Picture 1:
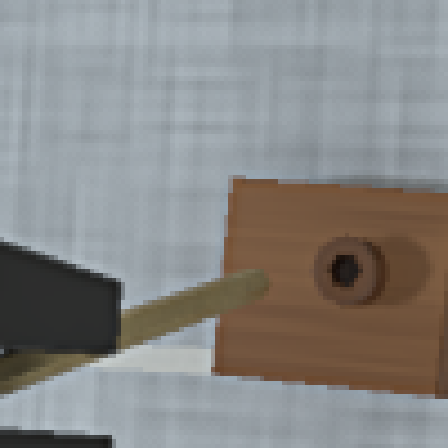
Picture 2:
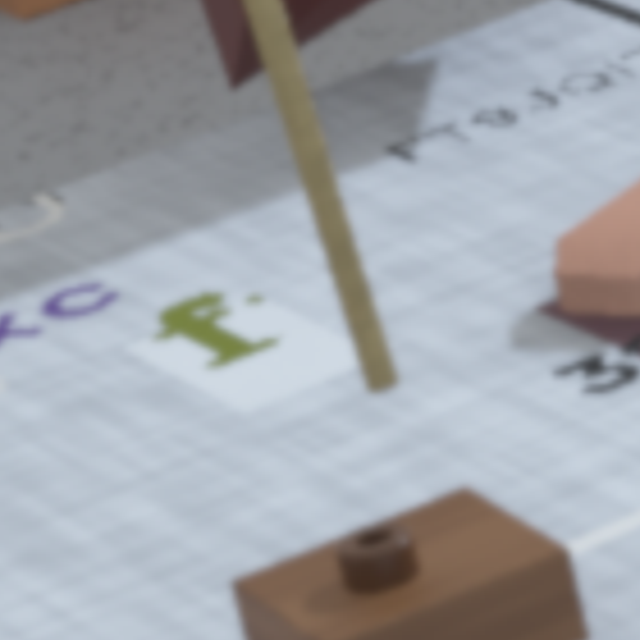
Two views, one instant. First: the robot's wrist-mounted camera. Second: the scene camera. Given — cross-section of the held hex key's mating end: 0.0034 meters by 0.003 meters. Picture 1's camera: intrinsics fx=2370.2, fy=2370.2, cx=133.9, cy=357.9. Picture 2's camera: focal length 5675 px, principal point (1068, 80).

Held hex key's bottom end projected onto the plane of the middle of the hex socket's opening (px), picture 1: (291, 291)
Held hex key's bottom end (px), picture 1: (256, 283)
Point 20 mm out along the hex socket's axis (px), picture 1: (290, 256)
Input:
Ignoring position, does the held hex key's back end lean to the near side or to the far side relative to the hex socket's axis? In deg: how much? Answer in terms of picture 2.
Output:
9.4 degrees to the far side
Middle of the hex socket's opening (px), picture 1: (344, 270)
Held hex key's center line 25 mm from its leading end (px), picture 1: (173, 312)
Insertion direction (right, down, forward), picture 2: [0.18, 0.92, 0.34]
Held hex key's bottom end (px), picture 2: (384, 388)
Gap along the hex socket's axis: 12.7 mm
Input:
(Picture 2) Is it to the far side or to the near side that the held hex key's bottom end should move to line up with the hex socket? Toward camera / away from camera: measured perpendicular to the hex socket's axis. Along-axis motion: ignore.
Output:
Near side
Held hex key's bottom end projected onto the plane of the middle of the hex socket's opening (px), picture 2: (413, 508)
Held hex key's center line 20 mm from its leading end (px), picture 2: (321, 189)
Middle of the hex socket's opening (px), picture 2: (372, 537)
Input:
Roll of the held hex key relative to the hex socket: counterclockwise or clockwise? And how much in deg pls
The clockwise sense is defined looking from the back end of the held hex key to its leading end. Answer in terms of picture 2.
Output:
Can't tell exactly from this view: somewhere between 4.0 degrees clockwise and 29.0 degrees counterclockwise. I'd look again from closer, or from another side.
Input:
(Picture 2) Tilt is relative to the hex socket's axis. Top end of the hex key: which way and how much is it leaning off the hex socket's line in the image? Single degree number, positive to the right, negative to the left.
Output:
-3.8°
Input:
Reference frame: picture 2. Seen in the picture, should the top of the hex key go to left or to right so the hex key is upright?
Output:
right
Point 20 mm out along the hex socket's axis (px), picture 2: (325, 345)
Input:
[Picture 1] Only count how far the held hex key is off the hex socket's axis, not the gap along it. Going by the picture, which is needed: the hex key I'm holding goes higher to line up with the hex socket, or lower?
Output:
higher
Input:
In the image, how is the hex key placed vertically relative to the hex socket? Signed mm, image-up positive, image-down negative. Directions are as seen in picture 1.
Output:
-3.5 mm
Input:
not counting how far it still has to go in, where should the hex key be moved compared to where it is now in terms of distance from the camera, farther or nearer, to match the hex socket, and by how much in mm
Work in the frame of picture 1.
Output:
nearer, 5.2 mm
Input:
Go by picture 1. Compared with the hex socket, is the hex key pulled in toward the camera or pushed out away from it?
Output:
Pushed out
